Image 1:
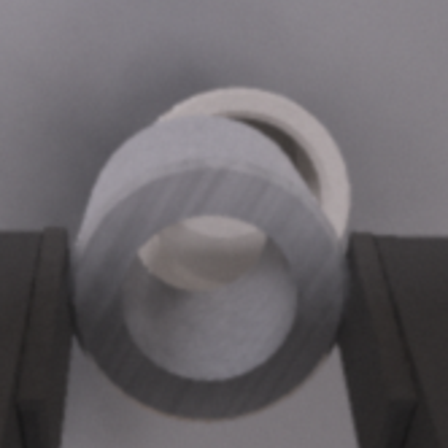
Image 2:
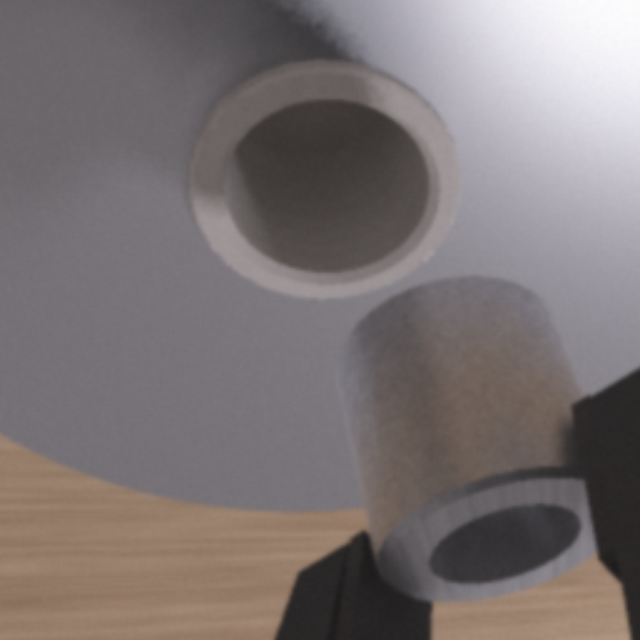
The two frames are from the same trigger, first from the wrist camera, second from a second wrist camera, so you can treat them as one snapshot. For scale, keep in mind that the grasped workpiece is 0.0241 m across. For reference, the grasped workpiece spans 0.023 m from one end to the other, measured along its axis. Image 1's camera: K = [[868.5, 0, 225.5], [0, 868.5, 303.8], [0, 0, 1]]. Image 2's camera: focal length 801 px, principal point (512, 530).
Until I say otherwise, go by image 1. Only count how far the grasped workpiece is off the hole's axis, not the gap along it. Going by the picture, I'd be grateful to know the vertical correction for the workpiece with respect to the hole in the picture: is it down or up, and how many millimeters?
Down, 4.8 mm
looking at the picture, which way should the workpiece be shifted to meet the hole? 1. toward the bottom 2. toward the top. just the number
1
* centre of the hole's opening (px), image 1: (237, 205)
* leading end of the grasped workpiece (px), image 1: (199, 227)
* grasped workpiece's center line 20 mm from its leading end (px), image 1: (208, 289)
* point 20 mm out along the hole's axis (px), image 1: (250, 247)
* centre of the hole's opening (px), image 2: (332, 201)
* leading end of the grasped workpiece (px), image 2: (449, 362)
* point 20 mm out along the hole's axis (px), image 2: (362, 322)
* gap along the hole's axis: 27.6 mm
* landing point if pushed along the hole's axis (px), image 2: (397, 192)
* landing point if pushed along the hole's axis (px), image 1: (192, 172)
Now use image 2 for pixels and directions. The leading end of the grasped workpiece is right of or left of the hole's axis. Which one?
right
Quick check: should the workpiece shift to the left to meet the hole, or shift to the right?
It should shift to the left.
